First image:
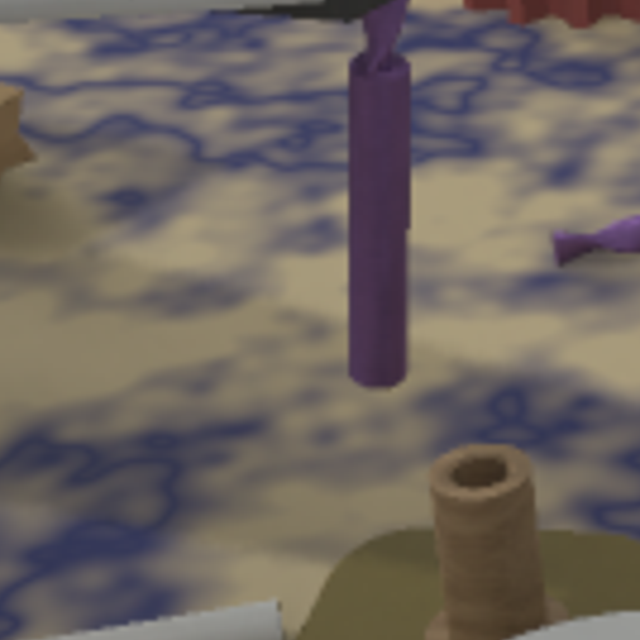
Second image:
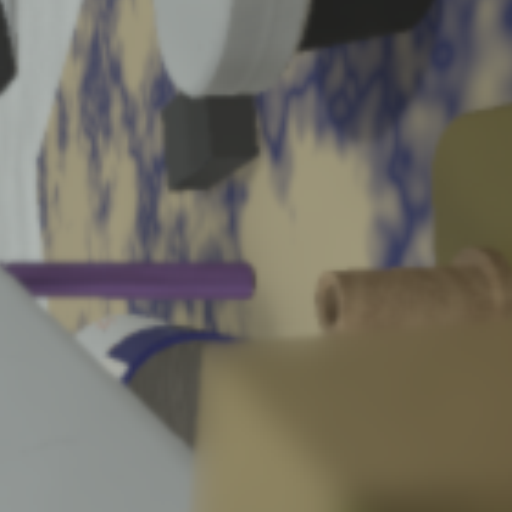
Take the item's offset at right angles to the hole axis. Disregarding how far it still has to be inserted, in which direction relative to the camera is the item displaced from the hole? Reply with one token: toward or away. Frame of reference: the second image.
toward
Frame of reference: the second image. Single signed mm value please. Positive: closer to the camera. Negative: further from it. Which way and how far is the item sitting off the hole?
6.4
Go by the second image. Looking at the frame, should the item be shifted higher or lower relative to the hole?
Lower
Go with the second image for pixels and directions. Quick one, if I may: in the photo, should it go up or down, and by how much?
Down, 3.2 mm
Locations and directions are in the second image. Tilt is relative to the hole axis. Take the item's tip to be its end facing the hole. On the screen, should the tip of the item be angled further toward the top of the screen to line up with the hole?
Yes
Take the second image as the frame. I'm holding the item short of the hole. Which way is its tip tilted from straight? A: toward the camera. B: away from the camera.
A
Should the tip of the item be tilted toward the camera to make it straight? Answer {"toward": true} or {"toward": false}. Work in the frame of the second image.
{"toward": false}
